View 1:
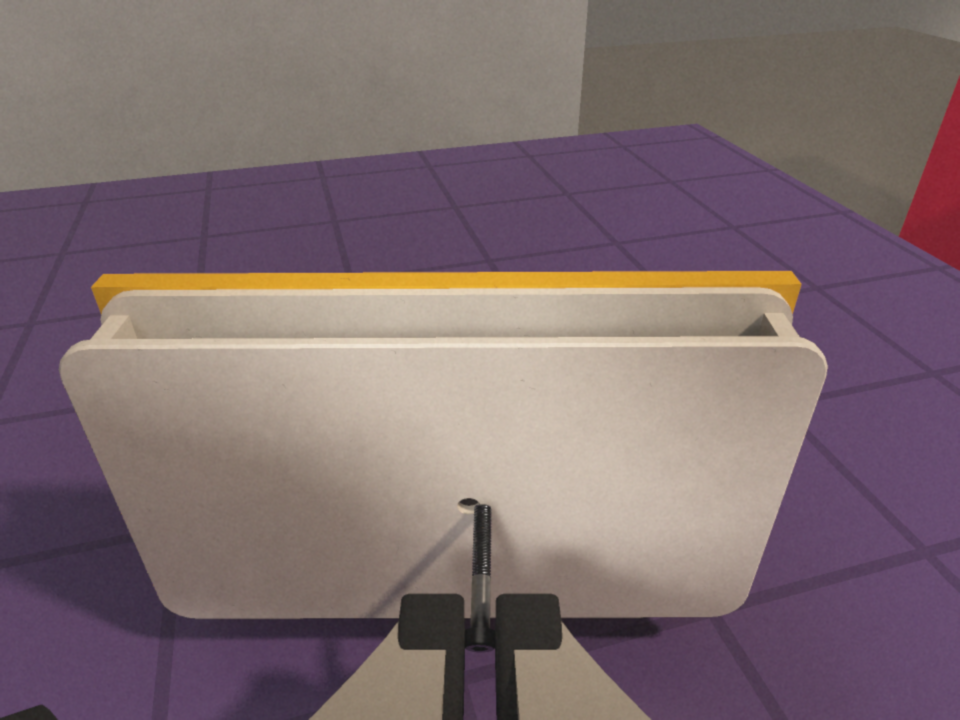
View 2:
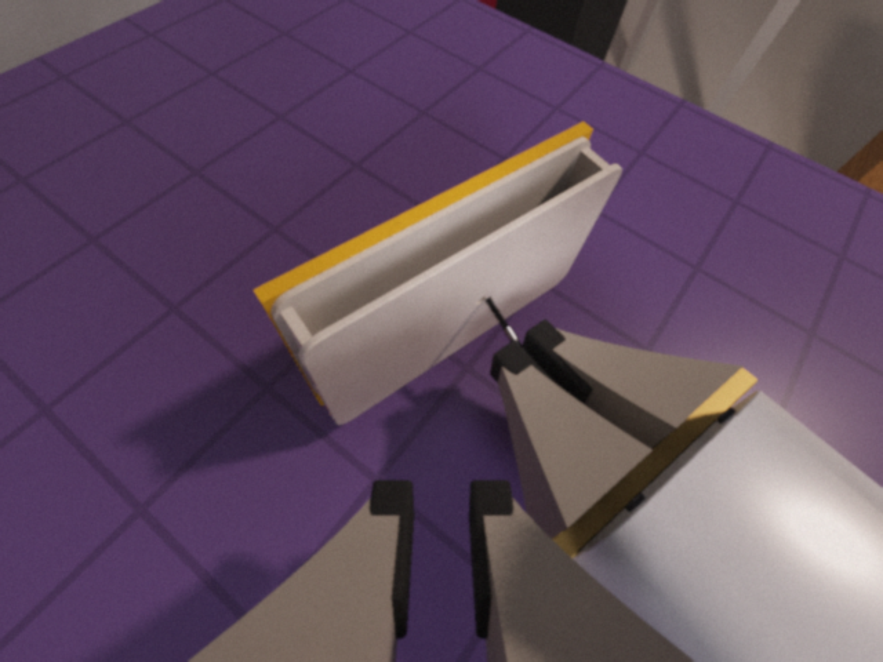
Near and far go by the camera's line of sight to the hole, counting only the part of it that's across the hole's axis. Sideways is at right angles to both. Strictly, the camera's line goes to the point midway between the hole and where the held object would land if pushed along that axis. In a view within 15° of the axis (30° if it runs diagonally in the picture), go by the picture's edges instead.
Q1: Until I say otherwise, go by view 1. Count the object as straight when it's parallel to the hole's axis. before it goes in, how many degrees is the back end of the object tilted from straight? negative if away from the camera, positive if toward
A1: -18°

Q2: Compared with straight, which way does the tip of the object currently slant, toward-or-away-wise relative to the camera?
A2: Toward the camera

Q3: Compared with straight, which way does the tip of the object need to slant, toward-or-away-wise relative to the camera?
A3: Away from the camera

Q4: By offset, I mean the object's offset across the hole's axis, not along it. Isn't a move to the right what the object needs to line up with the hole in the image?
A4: No
